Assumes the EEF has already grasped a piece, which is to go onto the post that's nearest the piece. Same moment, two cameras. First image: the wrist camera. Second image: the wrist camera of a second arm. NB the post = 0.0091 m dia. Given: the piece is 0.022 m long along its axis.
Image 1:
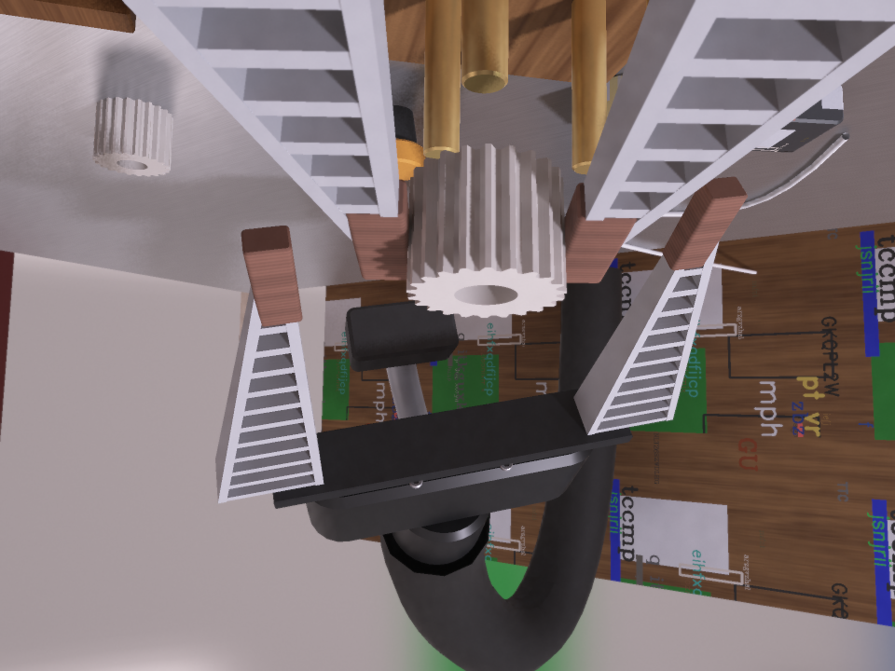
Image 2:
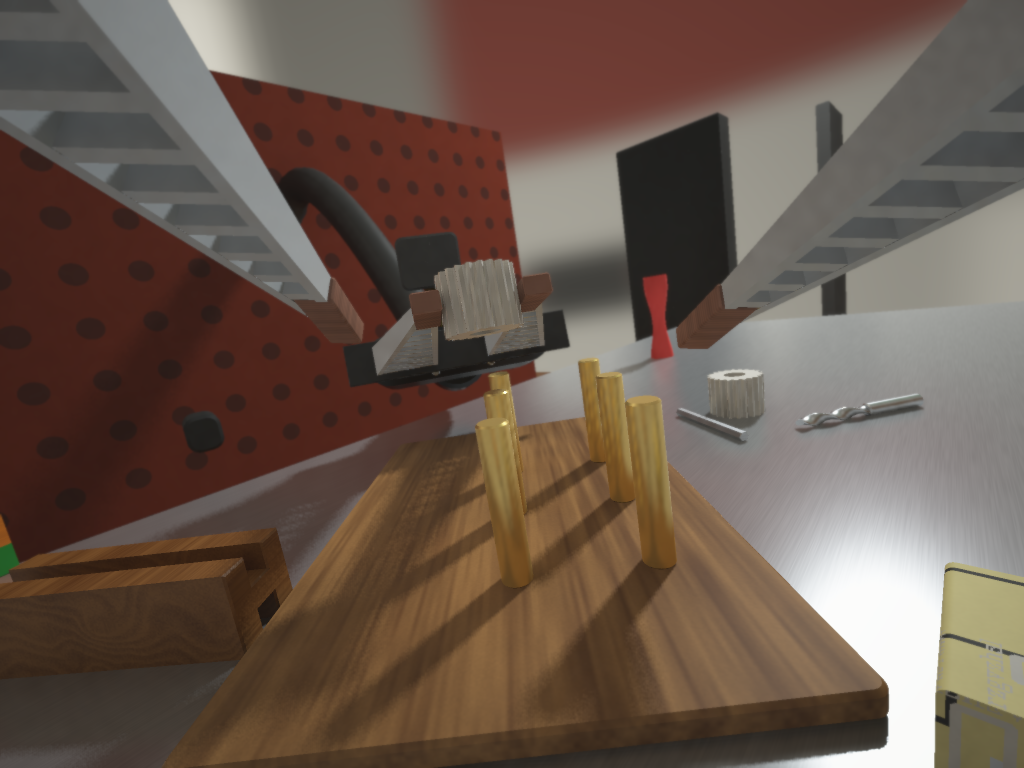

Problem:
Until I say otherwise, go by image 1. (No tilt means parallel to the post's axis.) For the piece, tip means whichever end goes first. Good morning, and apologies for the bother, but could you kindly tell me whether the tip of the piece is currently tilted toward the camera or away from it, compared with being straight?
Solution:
Away
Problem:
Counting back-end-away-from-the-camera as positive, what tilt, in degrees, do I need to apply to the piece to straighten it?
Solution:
9 degrees
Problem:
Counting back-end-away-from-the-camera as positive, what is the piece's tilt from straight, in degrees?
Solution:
-9 degrees
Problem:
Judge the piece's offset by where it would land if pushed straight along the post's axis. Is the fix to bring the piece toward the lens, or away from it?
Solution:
Away from the lens, 4 mm.
